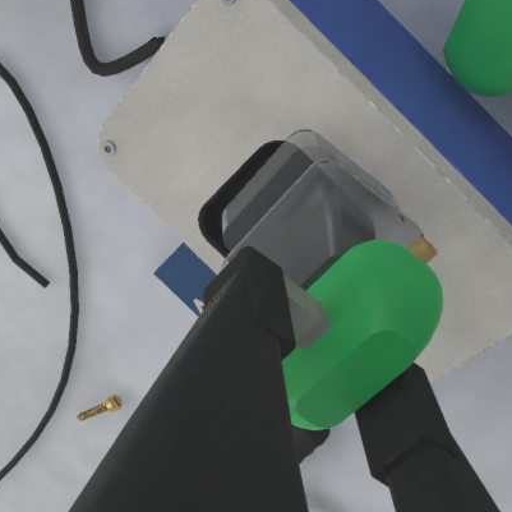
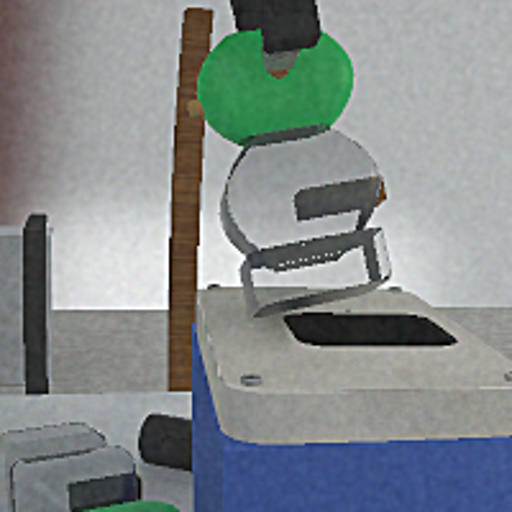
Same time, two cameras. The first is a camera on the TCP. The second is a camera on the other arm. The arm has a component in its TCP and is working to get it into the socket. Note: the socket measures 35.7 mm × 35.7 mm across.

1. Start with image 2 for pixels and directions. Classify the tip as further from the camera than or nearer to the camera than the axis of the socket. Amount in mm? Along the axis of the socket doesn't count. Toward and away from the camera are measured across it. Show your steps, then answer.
Image 2: tip at (318, 299), socket at (367, 328)
Image 1: tip at (306, 207), socket at (282, 228)
Let g be the gap along the axis, d the offset away from image 2's camera, and s the offset to the right in image 2
s ≈ -11.8 mm
In image 2 it looks 6.2 mm out along the axis: 0.98 g + 0.21 d + 0.01 s = 6.2
In image 1 it looks 1.8 mm across the axis (right is positive): 0.92 d - 0.4 s = 1.8
Solving: g = 7.1 mm, d = -3.2 mm
Final answer: 3.2 mm nearer

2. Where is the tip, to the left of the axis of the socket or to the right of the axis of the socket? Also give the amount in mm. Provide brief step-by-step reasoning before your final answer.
Tip at (318, 299), socket at (367, 328)
Gap along the axis ≈ 7.1 mm
Pushed straight in, it lands at (317, 329)
Its miss has a component of 50.0 px to the left
Scale that way ≈ 4.23 px/mm
Offset = 50.0 / 4.23 = 11.8 mm
Final answer: 11.8 mm left

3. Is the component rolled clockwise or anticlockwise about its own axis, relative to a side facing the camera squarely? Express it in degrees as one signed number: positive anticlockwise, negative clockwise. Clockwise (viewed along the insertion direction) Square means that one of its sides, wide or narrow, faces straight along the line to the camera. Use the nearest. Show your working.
Across its tip, its midline runs from (256, 312) to (378, 286)
Square to the camera, that would run from (256, 313) to (380, 285)
So it's rolled about 11° anticlockwise
Final answer: 11

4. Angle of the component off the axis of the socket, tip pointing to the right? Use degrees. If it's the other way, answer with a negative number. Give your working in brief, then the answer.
Tip at (318, 299)
50 mm back along its center line: (277, 94)
If it were straight, that would be at (332, 81)
The difference has a component of 56.5 px to the left
At about 4.25 px/mm, that's 56.5 / 4.25 = 13.3 mm
Its back end leans asin(13.3 / 50) = 15° that way, so its tip points to the right
Final answer: 15

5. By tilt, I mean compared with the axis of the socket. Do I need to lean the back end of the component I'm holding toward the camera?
Yes.

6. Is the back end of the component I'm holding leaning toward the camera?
No.

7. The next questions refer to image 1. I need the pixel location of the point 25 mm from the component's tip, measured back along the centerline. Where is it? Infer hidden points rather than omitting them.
(320, 259)

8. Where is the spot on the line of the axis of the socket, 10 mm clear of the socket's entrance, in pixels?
(271, 244)

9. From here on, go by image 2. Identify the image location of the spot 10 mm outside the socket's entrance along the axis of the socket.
(369, 287)

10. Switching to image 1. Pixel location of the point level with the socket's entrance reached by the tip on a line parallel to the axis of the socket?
(313, 197)
